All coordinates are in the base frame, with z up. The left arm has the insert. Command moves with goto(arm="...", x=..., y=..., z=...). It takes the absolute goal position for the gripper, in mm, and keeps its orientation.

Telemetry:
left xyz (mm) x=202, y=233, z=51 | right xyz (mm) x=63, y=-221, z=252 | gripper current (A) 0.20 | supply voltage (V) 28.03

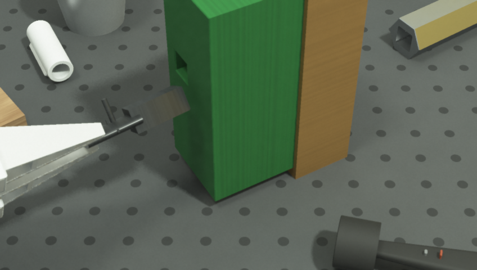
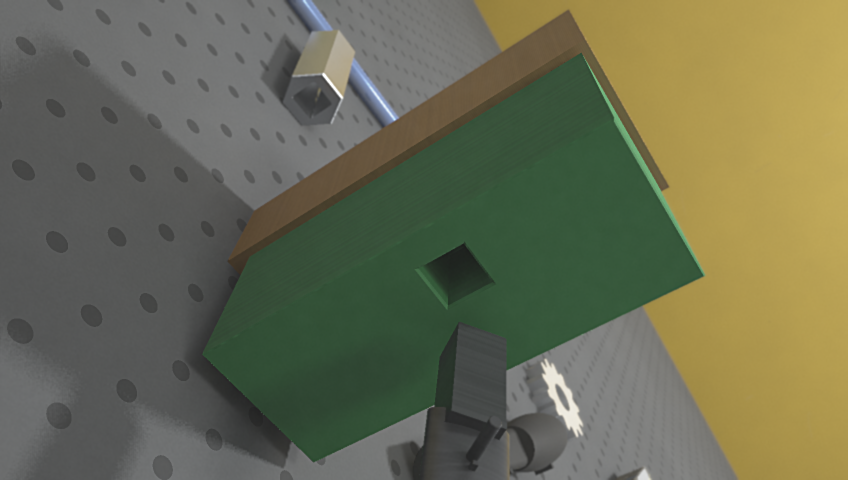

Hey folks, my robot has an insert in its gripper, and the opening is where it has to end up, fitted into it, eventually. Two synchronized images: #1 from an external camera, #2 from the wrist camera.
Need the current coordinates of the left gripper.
x=202, y=233, z=51
